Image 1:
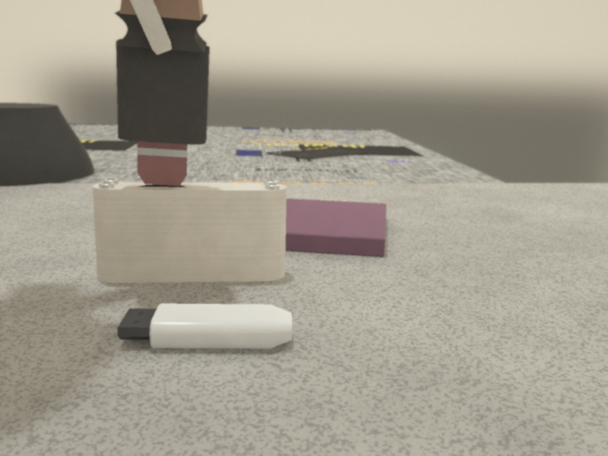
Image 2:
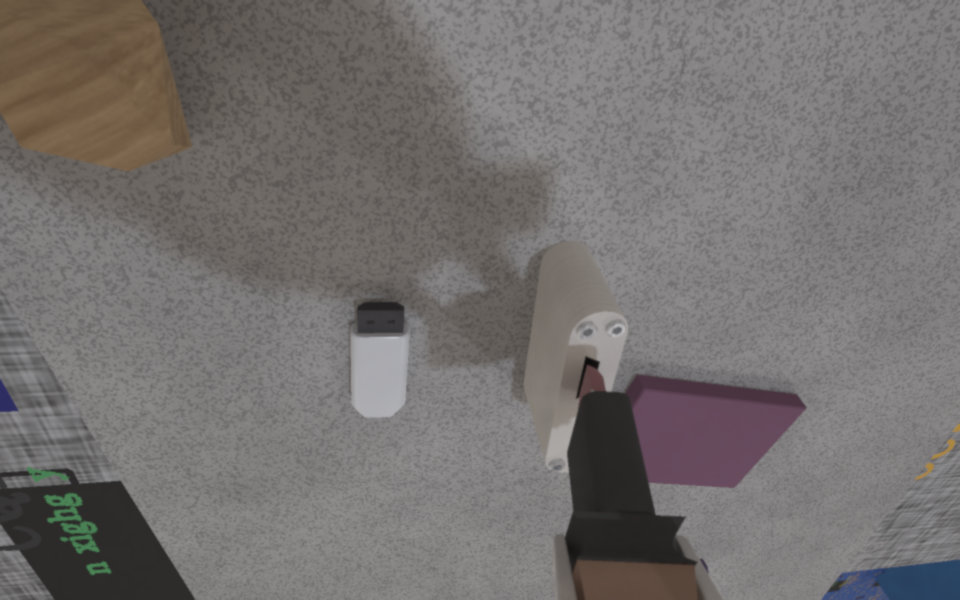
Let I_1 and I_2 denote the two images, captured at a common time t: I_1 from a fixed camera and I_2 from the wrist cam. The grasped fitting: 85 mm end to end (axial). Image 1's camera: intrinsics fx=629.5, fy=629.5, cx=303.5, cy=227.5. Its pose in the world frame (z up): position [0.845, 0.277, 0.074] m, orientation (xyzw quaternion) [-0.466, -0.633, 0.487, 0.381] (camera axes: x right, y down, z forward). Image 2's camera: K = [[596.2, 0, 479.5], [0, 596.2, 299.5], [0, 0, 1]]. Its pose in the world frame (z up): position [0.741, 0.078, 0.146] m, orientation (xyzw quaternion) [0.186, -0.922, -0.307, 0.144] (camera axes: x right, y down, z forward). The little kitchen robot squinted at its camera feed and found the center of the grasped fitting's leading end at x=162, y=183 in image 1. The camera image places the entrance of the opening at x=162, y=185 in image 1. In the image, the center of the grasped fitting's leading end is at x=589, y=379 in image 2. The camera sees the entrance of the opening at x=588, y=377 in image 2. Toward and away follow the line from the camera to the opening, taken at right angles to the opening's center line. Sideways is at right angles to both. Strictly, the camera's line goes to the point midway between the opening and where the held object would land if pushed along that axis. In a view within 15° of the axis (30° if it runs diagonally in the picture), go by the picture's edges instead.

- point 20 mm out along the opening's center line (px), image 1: x=161, y=129
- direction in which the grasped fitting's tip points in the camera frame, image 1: [-0.09, 0.92, 0.39]
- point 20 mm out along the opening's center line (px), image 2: x=610, y=433
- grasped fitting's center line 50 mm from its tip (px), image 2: x=616, y=552
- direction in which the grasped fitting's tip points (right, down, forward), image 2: [0.02, -0.66, 0.75]
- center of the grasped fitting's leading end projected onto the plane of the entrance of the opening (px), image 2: x=588, y=377
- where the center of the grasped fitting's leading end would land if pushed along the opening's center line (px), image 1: x=162, y=185
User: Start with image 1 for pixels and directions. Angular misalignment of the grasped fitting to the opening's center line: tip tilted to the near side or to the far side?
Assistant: far side
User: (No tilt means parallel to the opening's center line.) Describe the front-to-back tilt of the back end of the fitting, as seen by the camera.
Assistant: Leaning toward the camera
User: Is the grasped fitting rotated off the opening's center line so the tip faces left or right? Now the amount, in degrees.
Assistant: left, 2 degrees
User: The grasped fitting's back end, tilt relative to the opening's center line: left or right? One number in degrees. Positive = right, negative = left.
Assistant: 2
